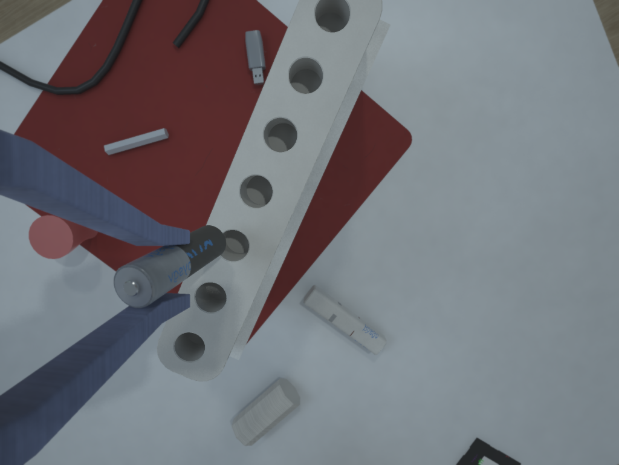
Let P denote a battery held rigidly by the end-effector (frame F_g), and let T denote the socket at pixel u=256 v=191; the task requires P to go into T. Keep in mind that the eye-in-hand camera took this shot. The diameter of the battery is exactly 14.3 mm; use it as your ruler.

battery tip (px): (211, 241)
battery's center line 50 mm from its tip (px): (132, 287)
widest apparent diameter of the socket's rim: 33 px
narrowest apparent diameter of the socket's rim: 32 px
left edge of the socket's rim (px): (239, 191)
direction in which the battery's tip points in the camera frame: [0.23, -0.26, 0.94]
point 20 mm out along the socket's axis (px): (249, 194)
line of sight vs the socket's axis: 9°
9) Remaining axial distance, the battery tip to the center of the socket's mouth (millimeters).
Hard to tell when looking along the axis: roughly 1 to 20 mm. A look from the side would help.
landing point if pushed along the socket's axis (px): (220, 234)
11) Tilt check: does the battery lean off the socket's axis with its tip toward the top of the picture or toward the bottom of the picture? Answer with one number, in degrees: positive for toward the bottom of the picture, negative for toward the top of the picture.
-6
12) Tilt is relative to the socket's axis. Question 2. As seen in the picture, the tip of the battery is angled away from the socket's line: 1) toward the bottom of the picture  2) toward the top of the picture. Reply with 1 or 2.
2
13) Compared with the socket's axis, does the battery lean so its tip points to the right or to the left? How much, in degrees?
right, 13°
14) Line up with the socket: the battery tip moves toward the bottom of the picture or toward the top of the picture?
up
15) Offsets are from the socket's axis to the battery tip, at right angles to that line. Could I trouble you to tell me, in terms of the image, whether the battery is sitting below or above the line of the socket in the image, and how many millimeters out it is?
Below, 20 mm
